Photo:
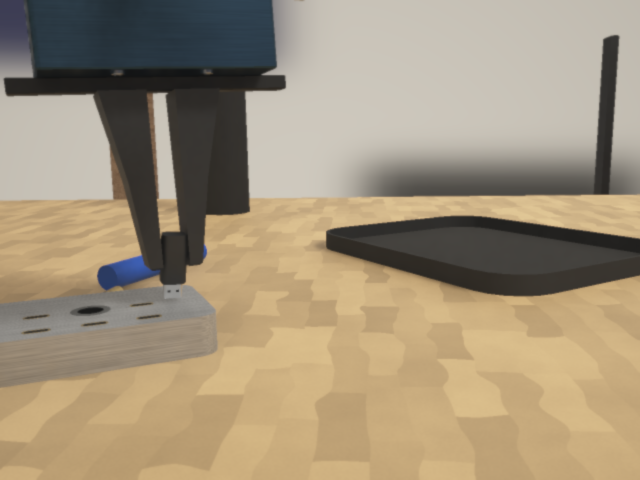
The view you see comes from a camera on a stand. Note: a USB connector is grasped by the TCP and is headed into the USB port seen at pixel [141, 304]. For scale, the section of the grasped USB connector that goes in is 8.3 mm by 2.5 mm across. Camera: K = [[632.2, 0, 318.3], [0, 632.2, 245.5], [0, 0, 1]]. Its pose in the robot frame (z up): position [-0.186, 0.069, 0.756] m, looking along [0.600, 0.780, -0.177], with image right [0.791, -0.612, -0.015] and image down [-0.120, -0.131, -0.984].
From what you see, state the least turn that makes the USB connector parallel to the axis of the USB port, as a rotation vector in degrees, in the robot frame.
[-7, -2, 0]

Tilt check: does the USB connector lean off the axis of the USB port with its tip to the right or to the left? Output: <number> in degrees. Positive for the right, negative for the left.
-4

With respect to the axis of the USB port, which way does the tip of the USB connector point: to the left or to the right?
Left

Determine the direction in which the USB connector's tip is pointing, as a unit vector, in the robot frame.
[-0.03, 0.11, -0.99]

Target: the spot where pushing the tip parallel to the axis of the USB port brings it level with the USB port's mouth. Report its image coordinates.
[172, 301]

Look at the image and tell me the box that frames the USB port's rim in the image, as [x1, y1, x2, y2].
[131, 302, 151, 306]

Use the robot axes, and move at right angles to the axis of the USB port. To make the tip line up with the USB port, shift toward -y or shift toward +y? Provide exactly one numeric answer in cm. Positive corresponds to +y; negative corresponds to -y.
0.42

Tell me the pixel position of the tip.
[172, 297]

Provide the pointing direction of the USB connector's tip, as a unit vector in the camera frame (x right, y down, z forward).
[-0.08, 0.97, 0.24]

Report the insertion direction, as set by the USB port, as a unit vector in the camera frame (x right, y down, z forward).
[0.02, 0.98, 0.18]

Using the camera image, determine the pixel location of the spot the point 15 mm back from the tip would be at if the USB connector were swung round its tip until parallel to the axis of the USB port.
[170, 263]

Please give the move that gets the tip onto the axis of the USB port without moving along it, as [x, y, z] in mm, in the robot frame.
[-12.2, 4.2, 0.0]

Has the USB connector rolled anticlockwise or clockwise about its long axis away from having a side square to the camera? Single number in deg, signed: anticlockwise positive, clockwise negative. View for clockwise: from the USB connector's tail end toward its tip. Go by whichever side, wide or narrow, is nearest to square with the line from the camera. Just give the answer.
12

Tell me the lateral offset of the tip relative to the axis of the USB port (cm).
1.29
